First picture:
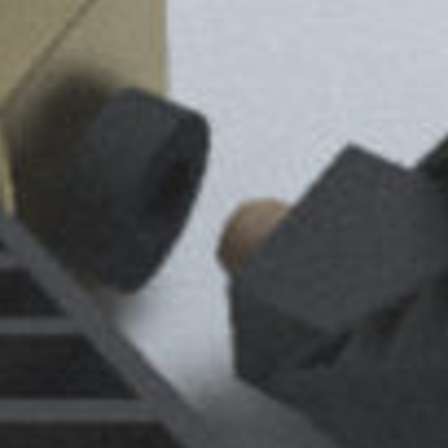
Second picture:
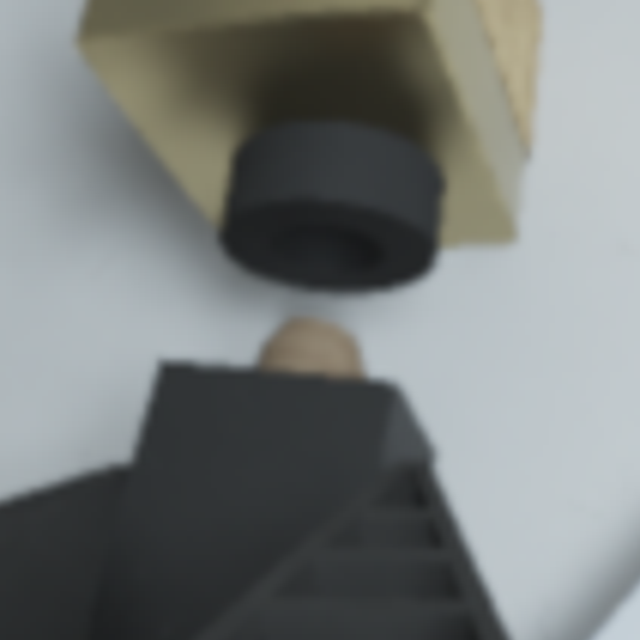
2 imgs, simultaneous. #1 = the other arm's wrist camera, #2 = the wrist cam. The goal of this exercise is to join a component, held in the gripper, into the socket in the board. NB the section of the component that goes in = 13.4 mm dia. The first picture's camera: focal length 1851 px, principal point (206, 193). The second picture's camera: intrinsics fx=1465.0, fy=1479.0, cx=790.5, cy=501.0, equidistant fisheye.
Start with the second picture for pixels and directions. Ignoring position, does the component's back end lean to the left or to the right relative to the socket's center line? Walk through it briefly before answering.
Tip at (319, 336)
20 mm back along its center line: (280, 494)
If it were straight, that would be at (303, 500)
The difference has a component of 23.8 px to the left
At about 8.56 px/mm, that's 23.8 / 8.56 = 2.8 mm
Its back end leans asin(2.8 / 20) = 8° that way, so its tip points to the right
Answer: left
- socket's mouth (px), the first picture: (164, 204)
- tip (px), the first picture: (236, 233)
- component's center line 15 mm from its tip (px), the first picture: (328, 277)
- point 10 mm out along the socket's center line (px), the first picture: (227, 231)
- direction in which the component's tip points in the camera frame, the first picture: [-0.82, -0.39, 0.43]
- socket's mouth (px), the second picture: (328, 250)
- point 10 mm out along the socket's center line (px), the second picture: (319, 326)
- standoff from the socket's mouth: 11.3 mm
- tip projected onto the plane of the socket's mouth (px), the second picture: (329, 249)
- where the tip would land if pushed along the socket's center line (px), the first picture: (165, 202)
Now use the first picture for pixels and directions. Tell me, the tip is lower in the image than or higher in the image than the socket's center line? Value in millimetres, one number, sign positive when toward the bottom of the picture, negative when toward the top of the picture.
-0.3
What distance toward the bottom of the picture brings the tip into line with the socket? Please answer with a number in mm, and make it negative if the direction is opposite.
+0.3
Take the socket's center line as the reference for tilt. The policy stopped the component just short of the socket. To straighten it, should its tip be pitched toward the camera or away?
Its tip should be pitched toward the camera.
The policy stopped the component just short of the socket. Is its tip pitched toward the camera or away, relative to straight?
Its tip is pitched away from the camera.
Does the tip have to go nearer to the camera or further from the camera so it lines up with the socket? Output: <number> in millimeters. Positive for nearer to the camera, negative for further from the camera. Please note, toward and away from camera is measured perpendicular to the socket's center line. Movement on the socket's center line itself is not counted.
0.0
